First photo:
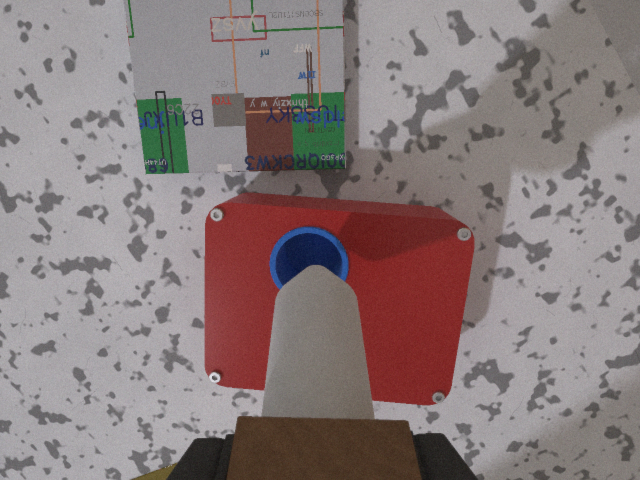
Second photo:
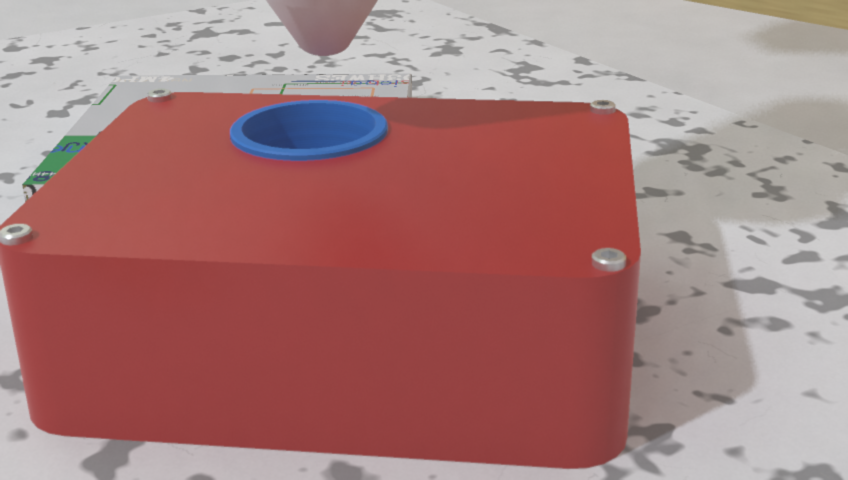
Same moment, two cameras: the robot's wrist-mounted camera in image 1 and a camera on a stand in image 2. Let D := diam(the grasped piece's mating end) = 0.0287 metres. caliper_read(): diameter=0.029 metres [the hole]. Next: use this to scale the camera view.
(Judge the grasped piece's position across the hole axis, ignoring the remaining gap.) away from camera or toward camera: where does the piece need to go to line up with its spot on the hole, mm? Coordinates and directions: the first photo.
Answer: away from camera, 2.2 mm

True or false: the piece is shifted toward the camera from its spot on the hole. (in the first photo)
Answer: True

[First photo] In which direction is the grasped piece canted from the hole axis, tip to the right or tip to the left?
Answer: Left

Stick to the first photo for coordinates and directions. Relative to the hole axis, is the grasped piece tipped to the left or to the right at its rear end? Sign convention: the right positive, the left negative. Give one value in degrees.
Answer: 7

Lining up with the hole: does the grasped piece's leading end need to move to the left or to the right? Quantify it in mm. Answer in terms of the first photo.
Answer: Left, 3.7 mm

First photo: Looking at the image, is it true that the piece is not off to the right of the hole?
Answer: No

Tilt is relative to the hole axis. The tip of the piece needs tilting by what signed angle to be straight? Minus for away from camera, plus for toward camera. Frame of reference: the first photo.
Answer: -17°

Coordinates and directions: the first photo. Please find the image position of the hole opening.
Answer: (308, 266)

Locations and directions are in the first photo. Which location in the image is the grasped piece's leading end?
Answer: (315, 276)

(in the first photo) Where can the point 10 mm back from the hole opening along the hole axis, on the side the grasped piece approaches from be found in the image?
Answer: (307, 273)

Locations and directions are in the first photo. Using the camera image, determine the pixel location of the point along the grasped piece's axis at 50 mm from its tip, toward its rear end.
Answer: (317, 385)

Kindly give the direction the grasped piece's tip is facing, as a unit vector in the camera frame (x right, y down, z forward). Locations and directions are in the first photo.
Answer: [-0.02, -0.53, 0.85]

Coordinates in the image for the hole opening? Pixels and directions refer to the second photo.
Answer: (308, 124)

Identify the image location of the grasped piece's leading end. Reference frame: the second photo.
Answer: (324, 40)

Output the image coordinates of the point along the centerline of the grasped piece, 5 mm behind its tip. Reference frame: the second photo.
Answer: (323, 20)

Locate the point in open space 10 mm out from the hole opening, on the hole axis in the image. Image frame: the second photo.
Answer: (306, 80)

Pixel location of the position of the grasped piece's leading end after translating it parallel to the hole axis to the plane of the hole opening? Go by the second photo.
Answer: (328, 122)

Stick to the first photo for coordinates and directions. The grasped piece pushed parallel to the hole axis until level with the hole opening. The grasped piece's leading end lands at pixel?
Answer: (318, 263)

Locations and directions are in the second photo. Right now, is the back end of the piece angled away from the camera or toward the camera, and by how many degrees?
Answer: Toward the camera, 19 degrees

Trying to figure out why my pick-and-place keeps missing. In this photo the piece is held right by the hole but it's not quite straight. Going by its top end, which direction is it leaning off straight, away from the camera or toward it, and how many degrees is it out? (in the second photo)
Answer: Toward the camera, 19°
